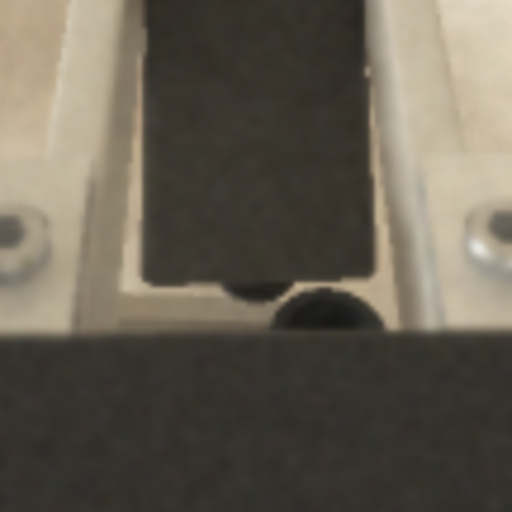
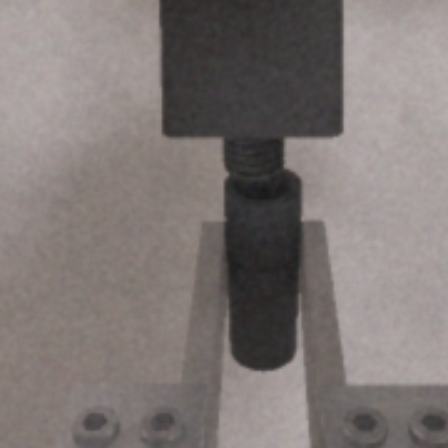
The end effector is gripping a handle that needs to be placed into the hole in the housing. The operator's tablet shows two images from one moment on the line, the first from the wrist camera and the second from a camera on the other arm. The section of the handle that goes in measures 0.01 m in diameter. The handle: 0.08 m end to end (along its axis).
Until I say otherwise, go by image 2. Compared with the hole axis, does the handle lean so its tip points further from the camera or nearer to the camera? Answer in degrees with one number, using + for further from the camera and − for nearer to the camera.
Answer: 3
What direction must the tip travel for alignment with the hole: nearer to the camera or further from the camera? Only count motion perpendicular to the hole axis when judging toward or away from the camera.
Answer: Further
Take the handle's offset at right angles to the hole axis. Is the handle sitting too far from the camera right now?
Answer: No
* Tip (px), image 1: (256, 271)
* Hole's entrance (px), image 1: (329, 334)
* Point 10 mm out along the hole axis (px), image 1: (335, 277)
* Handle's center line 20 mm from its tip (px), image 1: (254, 144)
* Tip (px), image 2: (254, 164)
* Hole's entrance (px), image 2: (263, 184)
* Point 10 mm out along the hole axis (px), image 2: (263, 133)
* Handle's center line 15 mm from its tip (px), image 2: (253, 78)
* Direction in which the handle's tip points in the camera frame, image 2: [0.01, 0.77, 0.64]
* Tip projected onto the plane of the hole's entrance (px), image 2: (254, 212)
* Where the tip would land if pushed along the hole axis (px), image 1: (252, 324)
